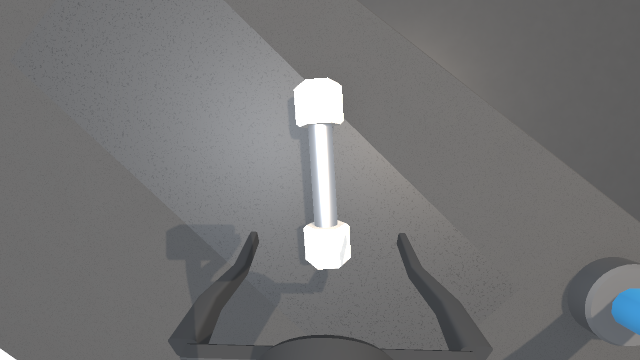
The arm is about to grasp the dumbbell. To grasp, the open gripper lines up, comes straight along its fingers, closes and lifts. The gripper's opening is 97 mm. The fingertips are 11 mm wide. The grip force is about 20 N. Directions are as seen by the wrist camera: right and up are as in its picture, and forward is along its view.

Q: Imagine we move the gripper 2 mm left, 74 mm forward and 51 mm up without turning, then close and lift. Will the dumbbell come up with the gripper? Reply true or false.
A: true

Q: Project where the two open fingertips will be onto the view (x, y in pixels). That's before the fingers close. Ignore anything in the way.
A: [275, 169] and [370, 169]

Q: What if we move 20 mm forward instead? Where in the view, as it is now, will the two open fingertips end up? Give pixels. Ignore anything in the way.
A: [265, 231] and [389, 232]

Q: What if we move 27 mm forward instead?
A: [267, 229] and [386, 230]

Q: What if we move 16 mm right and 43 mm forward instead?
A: [289, 225] and [399, 226]
